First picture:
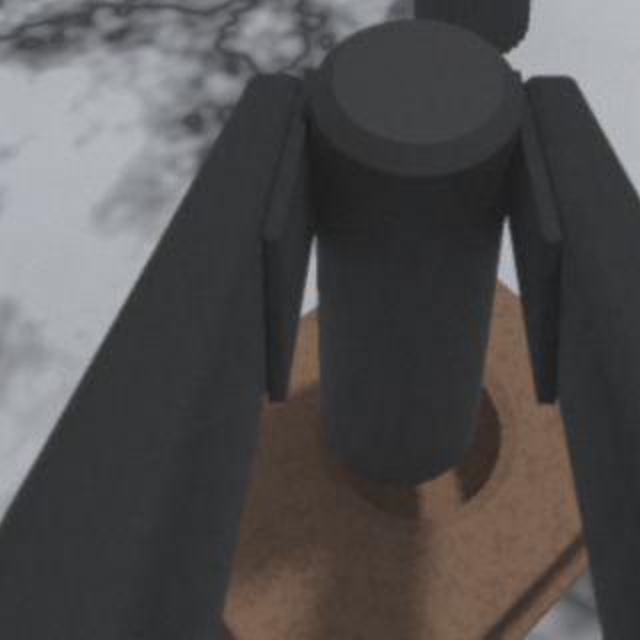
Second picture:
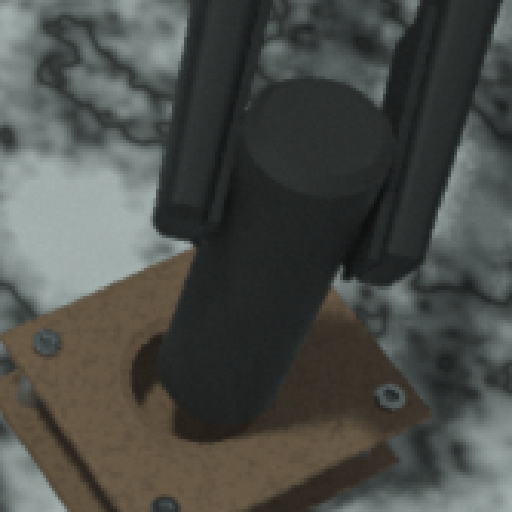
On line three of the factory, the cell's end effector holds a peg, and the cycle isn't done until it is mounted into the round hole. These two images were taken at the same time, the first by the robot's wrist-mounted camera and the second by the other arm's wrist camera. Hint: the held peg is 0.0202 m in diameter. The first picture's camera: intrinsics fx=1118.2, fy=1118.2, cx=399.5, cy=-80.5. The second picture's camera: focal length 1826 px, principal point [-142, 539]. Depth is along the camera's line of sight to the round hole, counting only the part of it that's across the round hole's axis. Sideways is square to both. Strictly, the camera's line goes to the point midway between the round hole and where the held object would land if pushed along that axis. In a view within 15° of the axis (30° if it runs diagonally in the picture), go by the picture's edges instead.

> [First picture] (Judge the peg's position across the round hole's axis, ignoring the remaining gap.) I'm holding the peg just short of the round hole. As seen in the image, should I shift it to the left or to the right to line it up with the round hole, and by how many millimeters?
To the right, 2 mm

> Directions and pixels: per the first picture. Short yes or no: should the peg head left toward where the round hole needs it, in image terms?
No

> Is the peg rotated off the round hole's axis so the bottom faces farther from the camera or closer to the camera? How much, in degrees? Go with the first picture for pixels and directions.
0°

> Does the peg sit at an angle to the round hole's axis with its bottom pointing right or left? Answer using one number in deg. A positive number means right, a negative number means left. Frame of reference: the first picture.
-2
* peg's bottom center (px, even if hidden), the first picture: [398, 414]
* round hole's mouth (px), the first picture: [416, 427]
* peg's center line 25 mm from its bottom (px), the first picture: [404, 304]
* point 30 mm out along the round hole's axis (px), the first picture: [417, 293]
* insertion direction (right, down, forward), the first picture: [0.00, 0.79, 0.62]
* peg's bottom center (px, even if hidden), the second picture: [216, 376]
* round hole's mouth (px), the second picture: [198, 381]
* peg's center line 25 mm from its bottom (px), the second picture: [254, 288]
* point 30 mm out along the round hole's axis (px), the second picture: [248, 276]
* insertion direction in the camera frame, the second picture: [-0.08, 0.44, 0.90]
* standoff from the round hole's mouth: 3 mm
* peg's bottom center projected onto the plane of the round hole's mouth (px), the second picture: [212, 385]
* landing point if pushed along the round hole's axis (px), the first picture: [398, 425]
